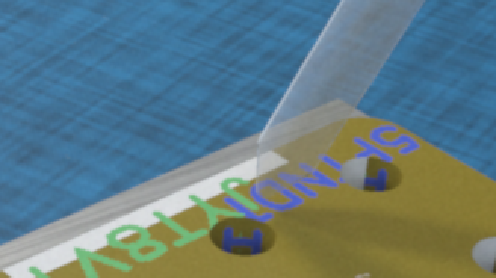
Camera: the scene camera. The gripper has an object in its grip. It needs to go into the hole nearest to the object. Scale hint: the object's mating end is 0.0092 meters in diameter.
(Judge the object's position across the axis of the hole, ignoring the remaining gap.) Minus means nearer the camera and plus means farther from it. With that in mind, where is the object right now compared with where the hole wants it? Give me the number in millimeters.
+8 mm
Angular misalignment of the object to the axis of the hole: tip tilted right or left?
Left
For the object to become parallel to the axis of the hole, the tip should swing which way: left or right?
Right
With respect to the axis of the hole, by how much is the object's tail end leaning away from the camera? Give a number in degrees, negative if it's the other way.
-8
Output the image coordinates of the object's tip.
(262, 192)
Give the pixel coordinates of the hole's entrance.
(242, 236)
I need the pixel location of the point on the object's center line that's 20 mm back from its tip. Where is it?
(323, 96)
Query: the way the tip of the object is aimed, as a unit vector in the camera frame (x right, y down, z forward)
[-0.37, 0.58, 0.72]
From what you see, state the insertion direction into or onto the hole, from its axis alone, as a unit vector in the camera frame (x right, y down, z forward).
[-0.04, 0.75, 0.66]
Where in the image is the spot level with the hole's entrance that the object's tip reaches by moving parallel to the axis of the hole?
(261, 207)
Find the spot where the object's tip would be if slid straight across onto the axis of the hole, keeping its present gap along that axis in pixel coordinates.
(244, 220)
